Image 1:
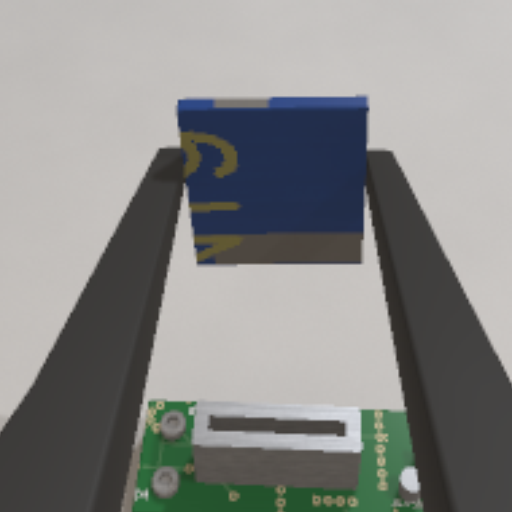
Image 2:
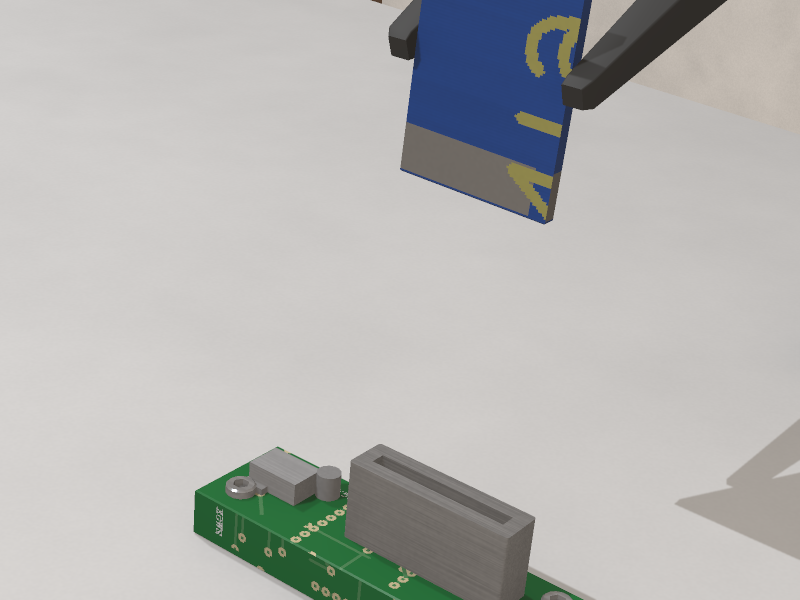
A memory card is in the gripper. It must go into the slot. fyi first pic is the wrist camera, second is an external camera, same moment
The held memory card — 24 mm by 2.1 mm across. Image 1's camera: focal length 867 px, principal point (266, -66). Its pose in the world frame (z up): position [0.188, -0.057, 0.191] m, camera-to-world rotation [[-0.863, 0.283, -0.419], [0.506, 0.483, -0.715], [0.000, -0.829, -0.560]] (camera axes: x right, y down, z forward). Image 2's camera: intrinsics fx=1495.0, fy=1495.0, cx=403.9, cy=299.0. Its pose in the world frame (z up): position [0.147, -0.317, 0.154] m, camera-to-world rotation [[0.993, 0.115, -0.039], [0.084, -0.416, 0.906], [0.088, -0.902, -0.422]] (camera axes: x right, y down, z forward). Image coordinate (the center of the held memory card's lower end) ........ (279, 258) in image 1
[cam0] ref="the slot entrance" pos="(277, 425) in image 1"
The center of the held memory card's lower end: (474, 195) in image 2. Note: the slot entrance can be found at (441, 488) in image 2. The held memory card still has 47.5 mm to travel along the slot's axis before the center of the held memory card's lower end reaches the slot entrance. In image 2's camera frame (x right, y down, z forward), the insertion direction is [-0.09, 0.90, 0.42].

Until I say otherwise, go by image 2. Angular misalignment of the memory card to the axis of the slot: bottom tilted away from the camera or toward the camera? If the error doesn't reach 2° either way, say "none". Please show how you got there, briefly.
If it were straight, the memory card would be seen about 69° from end-on
It's seen about 69° from end-on
Its tail end leans 69 - 69 = 0°
=> none
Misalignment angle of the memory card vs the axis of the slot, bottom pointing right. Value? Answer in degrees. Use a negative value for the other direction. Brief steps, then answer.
Bottom at (474, 195)
20 mm back along its center line: (495, 55)
If it were straight, that would be at (490, 53)
The difference has a component of 5.2 px right
At about 7.61 px/mm, that's 5.2 / 7.61 = 0.7 mm
Its tail end leans asin(0.7 / 20) = 2° that way, so its bottom points left
=> -2
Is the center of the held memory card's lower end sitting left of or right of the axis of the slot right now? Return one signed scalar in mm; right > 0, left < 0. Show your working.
Bottom at (474, 195), slot at (441, 488)
Gap along the axis ≈ 47.5 mm
Pushed straight in, it lands at (440, 489)
Its miss has a component of 0.5 px left
Scale that way ≈ 6.64 px/mm
Offset = 0.5 / 6.64 = 0.1 mm
=> -0.1
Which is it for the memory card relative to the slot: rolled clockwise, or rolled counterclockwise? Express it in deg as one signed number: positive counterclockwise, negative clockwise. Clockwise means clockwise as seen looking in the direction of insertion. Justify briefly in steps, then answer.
Across its bottom, its midline runs from (404, 169) to (548, 223)
Matched to the slot, that would run from (405, 168) to (547, 224)
So it's rolled about 2° counterclockwise
=> 2
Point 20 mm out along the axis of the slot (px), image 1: (278, 363)
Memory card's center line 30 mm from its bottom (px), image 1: (272, 113)
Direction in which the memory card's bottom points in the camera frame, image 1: [0.04, 0.82, 0.56]
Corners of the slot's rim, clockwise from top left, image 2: (372, 461), (382, 455), (512, 517), (503, 524)
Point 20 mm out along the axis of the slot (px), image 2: (454, 371)
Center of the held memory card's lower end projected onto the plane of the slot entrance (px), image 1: (277, 425)
